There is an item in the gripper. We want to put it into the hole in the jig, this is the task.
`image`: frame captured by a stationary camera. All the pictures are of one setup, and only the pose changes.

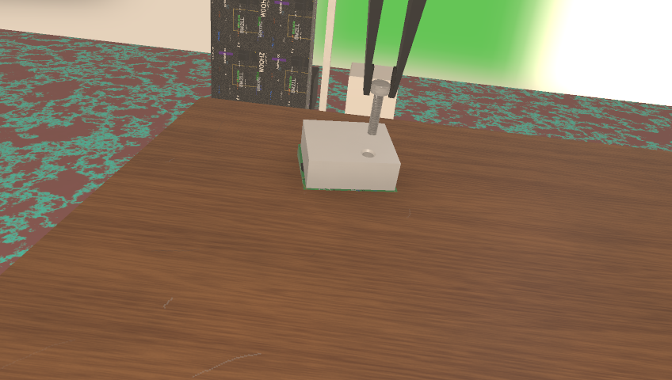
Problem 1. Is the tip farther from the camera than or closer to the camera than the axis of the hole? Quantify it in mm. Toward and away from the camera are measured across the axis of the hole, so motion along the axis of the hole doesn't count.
0 mm
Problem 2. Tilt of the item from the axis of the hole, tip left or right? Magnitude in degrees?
0°
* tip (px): (371, 133)
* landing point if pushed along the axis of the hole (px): (368, 153)
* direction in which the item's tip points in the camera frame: [-0.12, 0.81, 0.58]
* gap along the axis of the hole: 15 mm

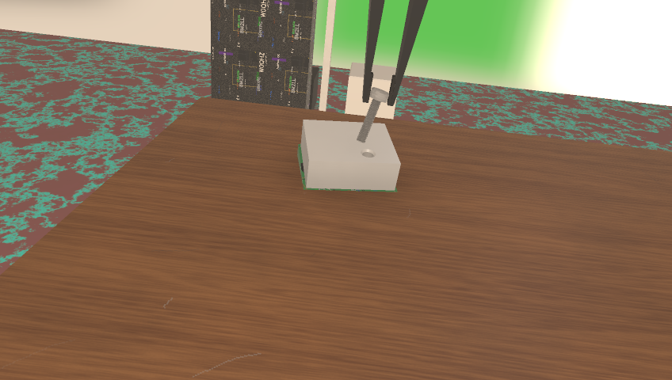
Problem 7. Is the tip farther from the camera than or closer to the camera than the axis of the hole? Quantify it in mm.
closer, 2 mm
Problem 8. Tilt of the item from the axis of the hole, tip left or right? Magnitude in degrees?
left, 12°
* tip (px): (360, 141)
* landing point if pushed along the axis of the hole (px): (358, 152)
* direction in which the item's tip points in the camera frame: [-0.35, 0.88, 0.32]
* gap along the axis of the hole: 9 mm
